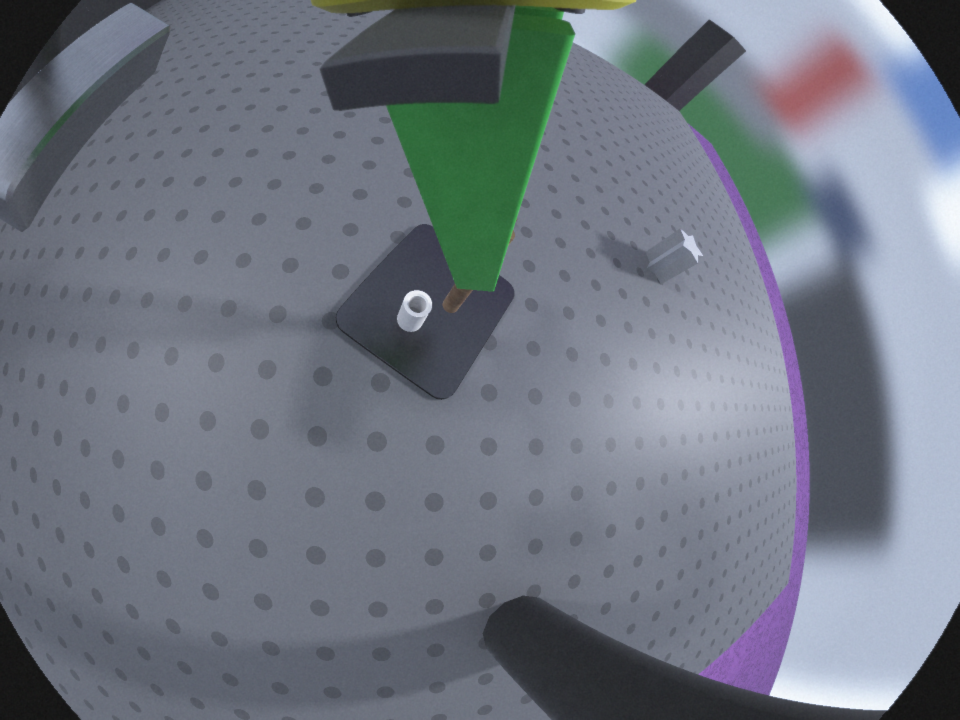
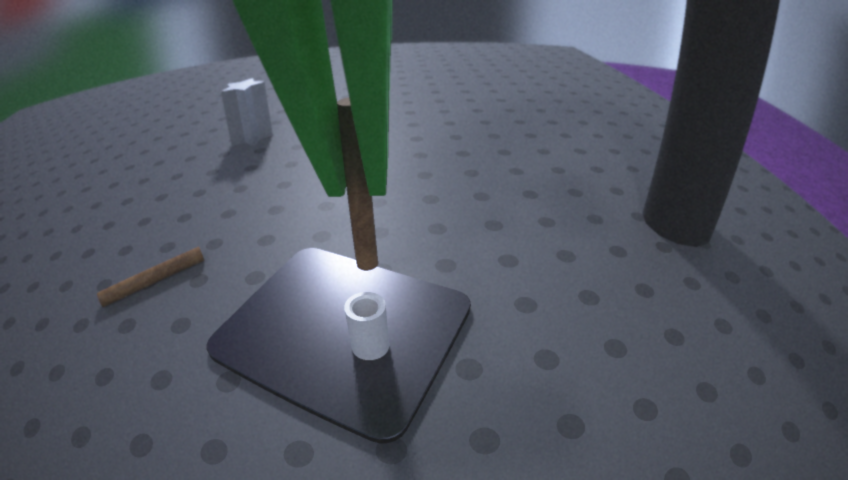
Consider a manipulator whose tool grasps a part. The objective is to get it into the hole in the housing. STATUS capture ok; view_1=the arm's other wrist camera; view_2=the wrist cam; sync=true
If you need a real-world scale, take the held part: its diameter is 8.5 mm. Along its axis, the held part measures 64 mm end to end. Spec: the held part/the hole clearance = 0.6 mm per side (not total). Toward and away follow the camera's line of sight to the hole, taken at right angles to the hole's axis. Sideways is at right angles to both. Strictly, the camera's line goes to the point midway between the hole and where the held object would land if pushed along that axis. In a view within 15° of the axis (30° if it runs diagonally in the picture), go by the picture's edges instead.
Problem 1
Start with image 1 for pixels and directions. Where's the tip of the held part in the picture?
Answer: (450, 305)
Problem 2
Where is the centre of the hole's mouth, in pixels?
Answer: (417, 303)
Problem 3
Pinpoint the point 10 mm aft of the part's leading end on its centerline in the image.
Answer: (456, 296)
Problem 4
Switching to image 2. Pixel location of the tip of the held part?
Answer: (367, 263)
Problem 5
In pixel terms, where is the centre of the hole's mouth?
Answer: (364, 305)
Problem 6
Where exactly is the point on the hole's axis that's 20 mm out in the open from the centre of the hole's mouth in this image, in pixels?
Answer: (359, 263)
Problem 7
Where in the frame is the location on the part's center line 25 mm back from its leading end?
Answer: (361, 208)
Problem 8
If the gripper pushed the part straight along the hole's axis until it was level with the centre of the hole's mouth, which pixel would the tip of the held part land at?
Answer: (368, 277)
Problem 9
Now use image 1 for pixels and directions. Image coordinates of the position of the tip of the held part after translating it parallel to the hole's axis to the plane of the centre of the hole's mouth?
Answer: (446, 310)
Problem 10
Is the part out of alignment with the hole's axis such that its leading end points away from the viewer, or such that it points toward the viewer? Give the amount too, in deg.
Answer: 0°
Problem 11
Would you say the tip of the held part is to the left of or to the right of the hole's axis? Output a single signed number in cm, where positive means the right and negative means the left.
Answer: 1.5
